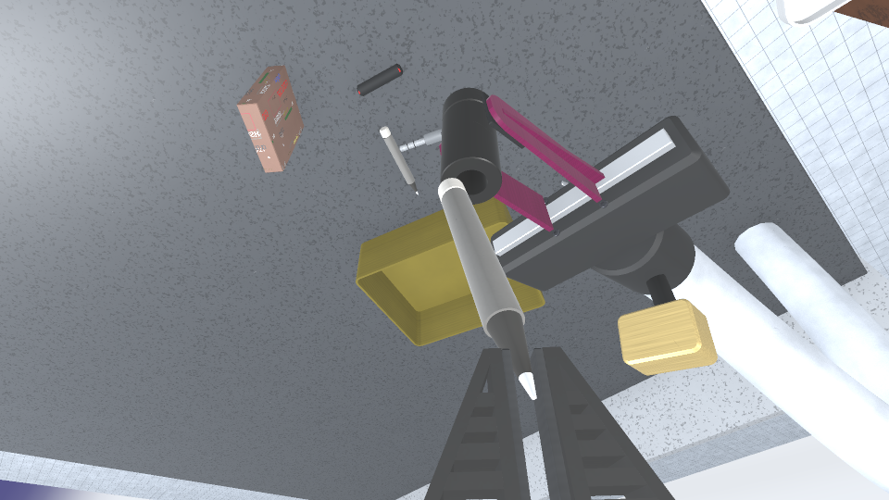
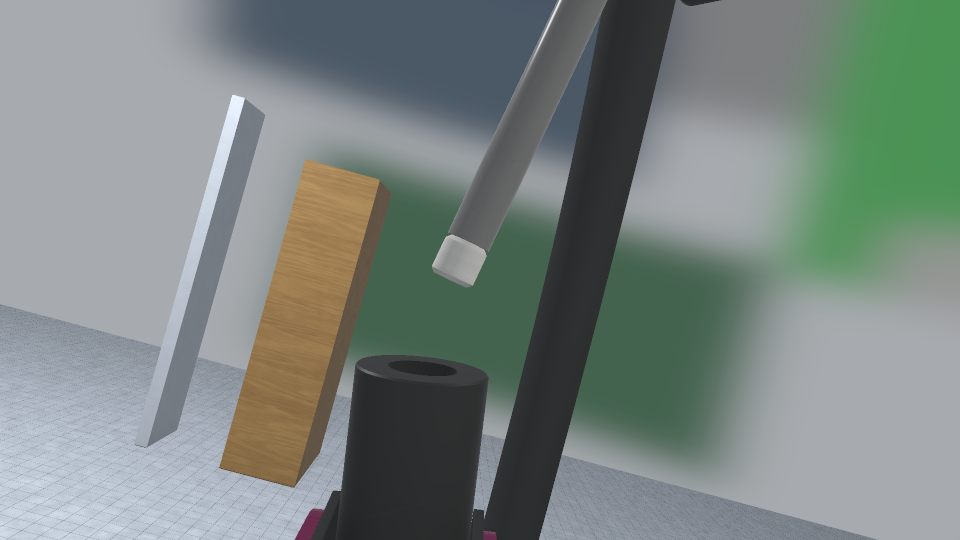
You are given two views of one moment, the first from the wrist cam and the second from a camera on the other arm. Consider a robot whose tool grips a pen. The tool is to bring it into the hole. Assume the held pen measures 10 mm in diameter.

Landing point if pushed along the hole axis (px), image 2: (441, 357)
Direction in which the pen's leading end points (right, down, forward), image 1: [-0.17, -0.57, 0.81]
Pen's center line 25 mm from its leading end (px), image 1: (464, 222)
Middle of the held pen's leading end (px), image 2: (450, 279)
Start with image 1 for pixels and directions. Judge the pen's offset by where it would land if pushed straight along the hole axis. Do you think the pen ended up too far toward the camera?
Yes
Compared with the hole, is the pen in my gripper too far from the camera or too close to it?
It's too close to the camera.
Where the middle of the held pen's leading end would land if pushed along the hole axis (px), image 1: (450, 160)
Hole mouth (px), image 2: (422, 368)
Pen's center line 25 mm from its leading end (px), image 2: (498, 177)
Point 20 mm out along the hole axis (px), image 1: (472, 216)
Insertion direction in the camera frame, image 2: [-0.12, 0.99, 0.03]
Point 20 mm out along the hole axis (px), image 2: (434, 268)
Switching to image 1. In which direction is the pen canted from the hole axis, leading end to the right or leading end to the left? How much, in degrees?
11° left
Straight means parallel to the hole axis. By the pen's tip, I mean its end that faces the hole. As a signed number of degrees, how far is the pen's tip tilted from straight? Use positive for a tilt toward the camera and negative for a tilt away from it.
-15°
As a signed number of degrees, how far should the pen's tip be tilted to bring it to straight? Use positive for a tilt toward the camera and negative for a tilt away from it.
+15°
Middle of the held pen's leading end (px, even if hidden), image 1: (450, 189)
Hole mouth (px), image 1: (471, 182)
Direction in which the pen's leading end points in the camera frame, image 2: [-0.43, 0.90, -0.02]
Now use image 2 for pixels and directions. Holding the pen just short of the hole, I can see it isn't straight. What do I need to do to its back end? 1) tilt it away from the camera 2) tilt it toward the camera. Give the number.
2
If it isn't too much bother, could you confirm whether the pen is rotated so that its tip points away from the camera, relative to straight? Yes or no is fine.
No
